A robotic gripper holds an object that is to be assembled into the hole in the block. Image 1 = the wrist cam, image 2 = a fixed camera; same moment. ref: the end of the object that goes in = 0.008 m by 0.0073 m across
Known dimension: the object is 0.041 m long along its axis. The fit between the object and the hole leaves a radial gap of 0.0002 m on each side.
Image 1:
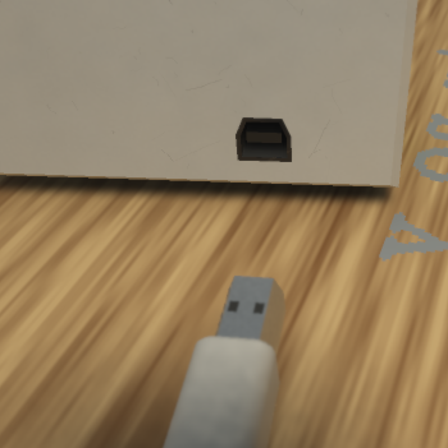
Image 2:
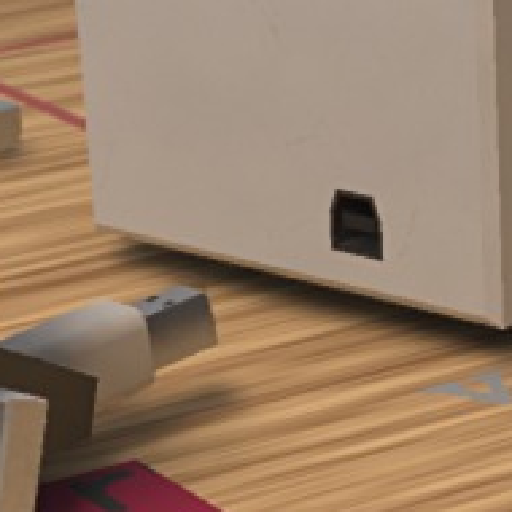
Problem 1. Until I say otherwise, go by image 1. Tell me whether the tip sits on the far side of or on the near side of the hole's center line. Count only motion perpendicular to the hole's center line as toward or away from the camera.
Far side
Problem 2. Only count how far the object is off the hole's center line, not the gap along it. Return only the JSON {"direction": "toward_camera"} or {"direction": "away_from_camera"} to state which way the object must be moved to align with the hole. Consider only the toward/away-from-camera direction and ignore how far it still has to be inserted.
{"direction": "toward_camera"}
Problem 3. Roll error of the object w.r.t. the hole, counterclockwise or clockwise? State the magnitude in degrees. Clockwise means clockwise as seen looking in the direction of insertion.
Counterclockwise, 2 degrees
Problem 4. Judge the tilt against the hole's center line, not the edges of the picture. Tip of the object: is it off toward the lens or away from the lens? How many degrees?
Toward the lens, 5°
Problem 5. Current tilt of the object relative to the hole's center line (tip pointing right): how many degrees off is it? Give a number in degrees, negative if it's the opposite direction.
4
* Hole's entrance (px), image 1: (263, 140)
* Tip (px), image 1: (257, 292)
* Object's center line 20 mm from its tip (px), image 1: (225, 416)
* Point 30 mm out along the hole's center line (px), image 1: (242, 252)
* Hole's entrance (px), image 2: (355, 224)
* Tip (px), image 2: (196, 313)
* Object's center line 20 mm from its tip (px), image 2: (81, 361)
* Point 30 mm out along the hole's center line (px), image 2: (207, 278)
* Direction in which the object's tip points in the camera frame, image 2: [0.71, -0.39, 0.59]
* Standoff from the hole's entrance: 34.9 mm
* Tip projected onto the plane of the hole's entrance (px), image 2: (369, 248)
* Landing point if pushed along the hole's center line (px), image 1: (277, 155)
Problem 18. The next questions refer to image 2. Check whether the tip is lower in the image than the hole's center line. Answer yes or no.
Yes
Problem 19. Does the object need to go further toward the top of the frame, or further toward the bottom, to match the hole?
Further toward the top
